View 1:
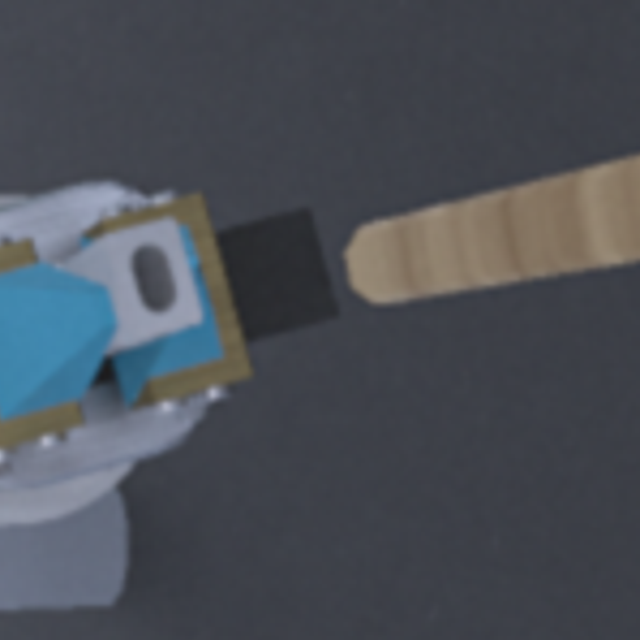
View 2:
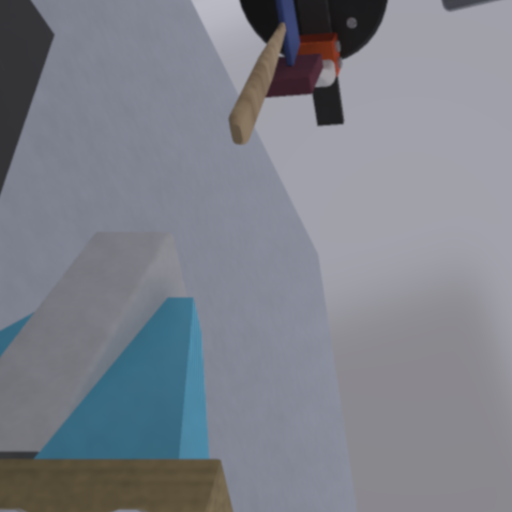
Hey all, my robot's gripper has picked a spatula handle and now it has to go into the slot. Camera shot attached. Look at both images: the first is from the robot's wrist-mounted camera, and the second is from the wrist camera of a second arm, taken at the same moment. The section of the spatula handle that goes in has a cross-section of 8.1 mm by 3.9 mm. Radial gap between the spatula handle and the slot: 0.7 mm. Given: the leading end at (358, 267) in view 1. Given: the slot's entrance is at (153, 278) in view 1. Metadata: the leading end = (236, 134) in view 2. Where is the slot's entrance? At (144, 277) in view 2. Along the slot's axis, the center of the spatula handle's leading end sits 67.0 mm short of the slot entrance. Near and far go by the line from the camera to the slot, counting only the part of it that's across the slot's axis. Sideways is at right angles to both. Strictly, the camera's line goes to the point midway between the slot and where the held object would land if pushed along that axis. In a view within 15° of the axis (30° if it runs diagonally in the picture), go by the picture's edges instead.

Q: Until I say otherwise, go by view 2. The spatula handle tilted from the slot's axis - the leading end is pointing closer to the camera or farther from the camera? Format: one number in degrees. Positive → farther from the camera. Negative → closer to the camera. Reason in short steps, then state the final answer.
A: Leading end at (236, 134)
50 mm back along its center line: (262, 75)
If it were straight, that would be at (275, 65)
The difference has a component of 14.3 px farther from the camera
At about 3.21 px/mm, that's 14.3 / 3.21 = 4.5 mm
Its rear end leans asin(4.5 / 50) = 5° that way, so its leading end points closer to the camera
So: -5
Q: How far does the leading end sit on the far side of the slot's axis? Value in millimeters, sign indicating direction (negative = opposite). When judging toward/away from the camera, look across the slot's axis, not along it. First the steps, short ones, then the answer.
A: View 2: leading end at (236, 134), slot at (144, 277)
View 1: leading end at (358, 267), slot at (153, 278)
Let g be the gap along the axis, d the offset away from view 2's camera, and s the offset to the right in view 2
s ≈ 1.4 mm
In view 2 it looks 37.5 mm out along the axis: 0.66 g - 0.76 d + 0.01 s = 37.5
In view 1 it looks 8.3 mm across the axis (down is positive): 0.91 d + 0.41 s = 8.3
Solving: g = 66.6 mm, d = 8.5 mm
So: 8.5
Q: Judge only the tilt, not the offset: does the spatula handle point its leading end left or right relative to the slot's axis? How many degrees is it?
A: 2° right
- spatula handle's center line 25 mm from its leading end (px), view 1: (471, 243)
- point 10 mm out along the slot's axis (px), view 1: (172, 269)
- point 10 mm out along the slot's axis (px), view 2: (167, 238)
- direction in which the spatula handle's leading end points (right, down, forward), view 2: [0.08, 0.50, -0.86]
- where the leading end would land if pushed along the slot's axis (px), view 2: (131, 321)
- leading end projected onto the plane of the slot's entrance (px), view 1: (194, 327)
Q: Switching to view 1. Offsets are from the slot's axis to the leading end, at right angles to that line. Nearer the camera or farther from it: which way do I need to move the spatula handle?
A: Nearer the camera.
